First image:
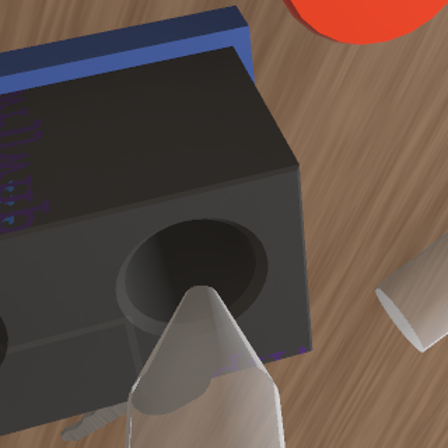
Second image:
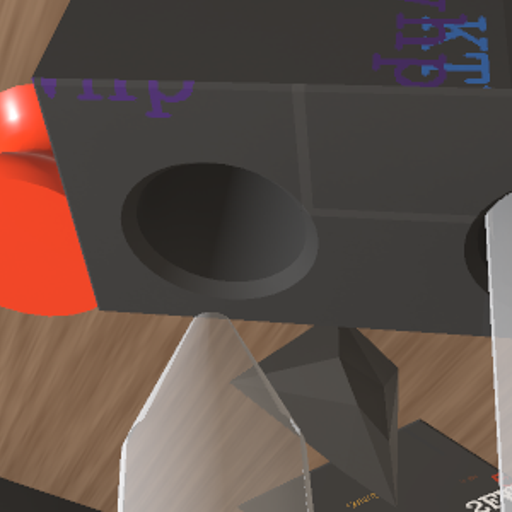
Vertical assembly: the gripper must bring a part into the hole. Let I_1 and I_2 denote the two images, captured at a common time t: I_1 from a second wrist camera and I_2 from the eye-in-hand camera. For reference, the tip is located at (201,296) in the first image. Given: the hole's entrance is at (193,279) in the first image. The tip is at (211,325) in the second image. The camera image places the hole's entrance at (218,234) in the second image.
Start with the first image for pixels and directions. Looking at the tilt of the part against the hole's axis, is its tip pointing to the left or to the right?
Right

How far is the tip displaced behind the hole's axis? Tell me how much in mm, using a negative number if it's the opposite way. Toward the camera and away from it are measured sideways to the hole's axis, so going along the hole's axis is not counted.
-7

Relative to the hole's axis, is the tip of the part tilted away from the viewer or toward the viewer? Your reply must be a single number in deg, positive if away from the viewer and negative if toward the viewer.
-3
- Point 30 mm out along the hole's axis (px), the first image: (229,401)
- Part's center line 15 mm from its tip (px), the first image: (202,366)
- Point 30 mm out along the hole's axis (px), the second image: (179,406)
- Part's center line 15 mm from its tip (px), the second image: (213,410)
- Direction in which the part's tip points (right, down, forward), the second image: [-0.04, -0.55, 0.83]
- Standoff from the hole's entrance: 12 mm
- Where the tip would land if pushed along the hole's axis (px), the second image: (224,264)
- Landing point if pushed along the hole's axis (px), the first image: (188,254)
